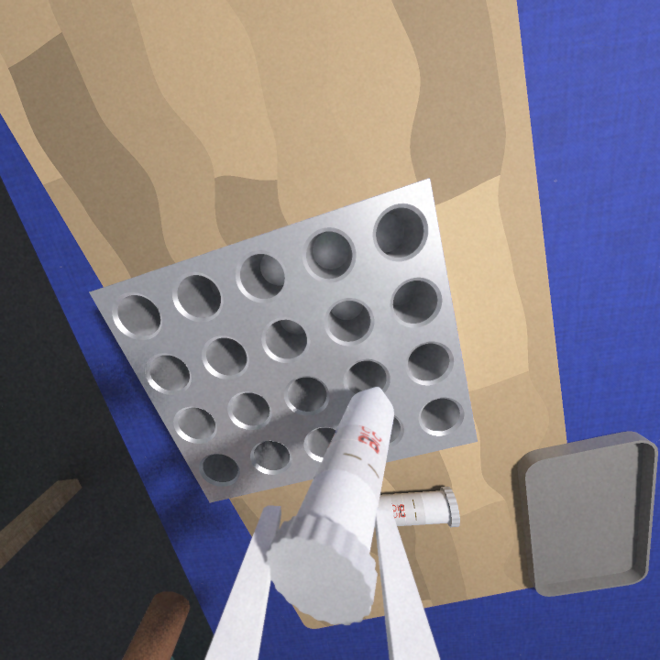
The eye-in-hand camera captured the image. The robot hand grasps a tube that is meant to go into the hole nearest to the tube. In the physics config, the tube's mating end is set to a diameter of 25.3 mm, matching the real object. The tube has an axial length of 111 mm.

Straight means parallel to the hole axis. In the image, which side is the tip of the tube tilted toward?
Right
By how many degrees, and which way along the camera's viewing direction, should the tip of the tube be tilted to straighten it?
5° toward the camera
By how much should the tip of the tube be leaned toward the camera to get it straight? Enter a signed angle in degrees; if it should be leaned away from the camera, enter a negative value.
5°
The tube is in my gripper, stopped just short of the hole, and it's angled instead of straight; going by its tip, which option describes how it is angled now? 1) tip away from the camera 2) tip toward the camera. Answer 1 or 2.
1
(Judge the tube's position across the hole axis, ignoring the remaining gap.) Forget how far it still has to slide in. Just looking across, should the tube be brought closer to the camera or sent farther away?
closer
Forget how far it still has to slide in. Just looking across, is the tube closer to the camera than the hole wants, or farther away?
farther away
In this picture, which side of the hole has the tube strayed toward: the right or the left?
It has strayed toward the right.
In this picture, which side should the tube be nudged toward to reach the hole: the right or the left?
It should be nudged toward the left.
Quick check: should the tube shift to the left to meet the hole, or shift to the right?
It should shift to the left.
